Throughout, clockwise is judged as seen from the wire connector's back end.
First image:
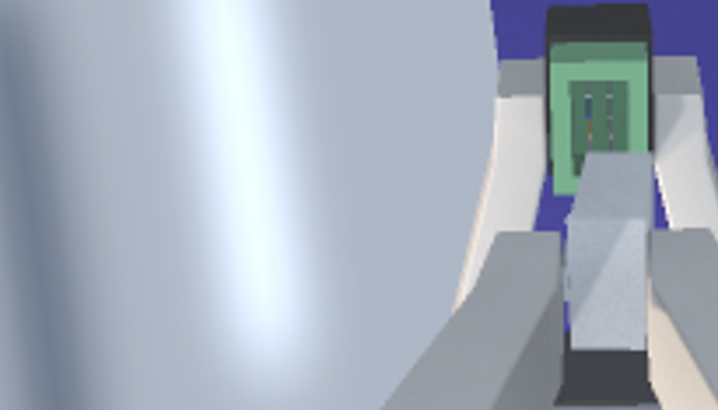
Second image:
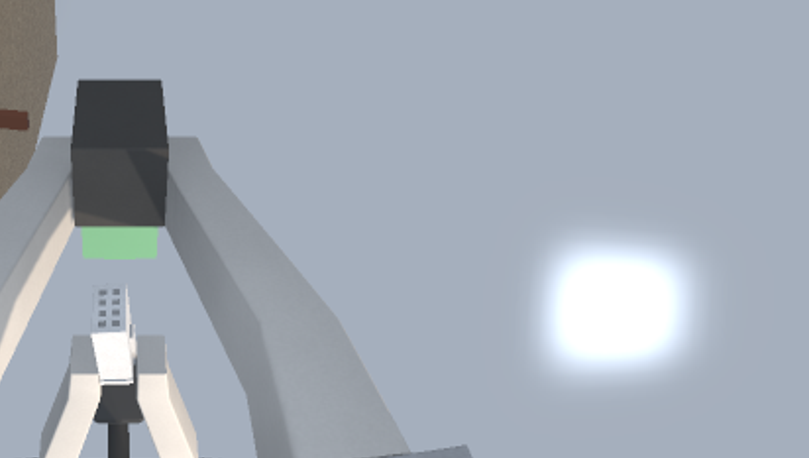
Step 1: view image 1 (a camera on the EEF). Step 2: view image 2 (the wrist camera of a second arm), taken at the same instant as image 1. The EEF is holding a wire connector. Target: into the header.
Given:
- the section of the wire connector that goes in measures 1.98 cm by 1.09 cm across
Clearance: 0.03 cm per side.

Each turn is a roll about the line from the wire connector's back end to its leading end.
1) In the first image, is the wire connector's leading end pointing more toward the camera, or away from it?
Away

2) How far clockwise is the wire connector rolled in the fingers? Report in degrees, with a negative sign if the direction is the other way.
0
